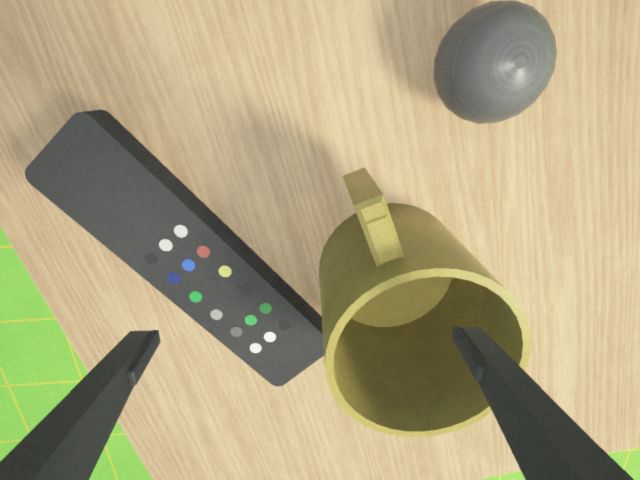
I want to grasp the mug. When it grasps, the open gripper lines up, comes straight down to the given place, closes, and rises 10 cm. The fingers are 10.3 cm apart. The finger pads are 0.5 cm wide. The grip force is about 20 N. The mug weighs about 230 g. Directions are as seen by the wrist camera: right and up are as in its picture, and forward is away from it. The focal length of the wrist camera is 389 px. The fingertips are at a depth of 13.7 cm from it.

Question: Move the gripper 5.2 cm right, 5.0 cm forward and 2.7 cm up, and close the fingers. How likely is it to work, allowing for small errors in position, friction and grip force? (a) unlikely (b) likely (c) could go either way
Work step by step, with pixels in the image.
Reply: Open fingertips: [312, 253] and [524, 252]
Their height above the table: 4.5 cm
Way in: clear.
The fingers overlap it by 4.1 cm from their tips.
Width at the pads: 6.3 cm
Once gripped, the pads press on it head-on.
Weight: about 230 g
Center of mass: [397, 290], 2.6 cm horizontally from the middle of where it's gripped
The pads can hold that.
Answer: b

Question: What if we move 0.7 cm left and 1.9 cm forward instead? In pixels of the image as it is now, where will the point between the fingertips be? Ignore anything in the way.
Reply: [291, 322]

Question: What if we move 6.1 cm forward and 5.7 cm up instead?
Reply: [311, 193]
